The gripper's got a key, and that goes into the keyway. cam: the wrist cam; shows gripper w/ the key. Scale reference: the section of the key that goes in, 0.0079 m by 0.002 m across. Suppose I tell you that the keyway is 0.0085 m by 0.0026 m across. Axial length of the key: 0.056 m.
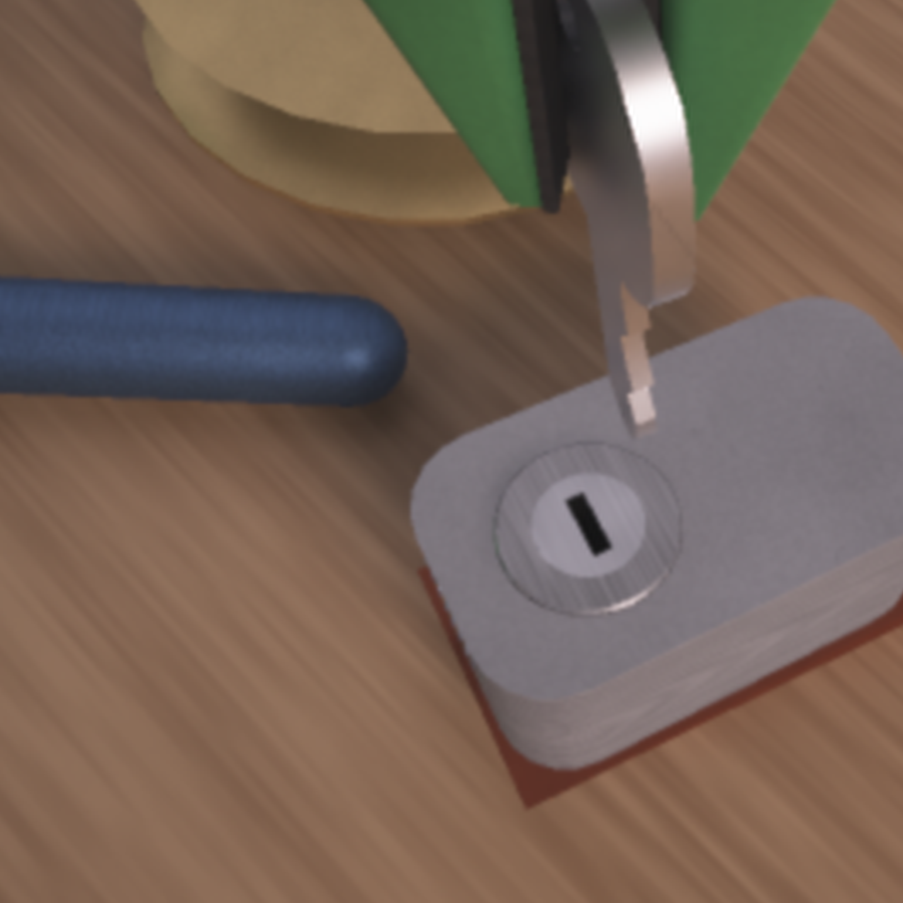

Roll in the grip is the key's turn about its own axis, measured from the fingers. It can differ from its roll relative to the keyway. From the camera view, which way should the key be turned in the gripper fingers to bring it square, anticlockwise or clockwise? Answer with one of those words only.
clockwise
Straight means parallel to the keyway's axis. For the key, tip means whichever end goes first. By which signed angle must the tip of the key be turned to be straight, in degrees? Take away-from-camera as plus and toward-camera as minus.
+2°
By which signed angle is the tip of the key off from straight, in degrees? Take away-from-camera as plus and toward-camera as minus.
-2°
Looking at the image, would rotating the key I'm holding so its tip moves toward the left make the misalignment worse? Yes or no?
No
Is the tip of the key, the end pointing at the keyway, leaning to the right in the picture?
Yes
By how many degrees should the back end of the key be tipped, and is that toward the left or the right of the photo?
3°, toward the right.
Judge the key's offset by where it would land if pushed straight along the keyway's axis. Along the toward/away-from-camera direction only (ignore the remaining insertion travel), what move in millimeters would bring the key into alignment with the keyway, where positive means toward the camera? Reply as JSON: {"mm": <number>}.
{"mm": -2.1}
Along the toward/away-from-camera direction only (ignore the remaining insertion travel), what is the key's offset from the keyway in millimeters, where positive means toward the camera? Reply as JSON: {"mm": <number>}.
{"mm": 2.1}
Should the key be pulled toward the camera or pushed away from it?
pushed
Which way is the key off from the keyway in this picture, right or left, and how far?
Right, 5.8 mm
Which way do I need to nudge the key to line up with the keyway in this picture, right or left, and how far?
Left, 5.8 mm
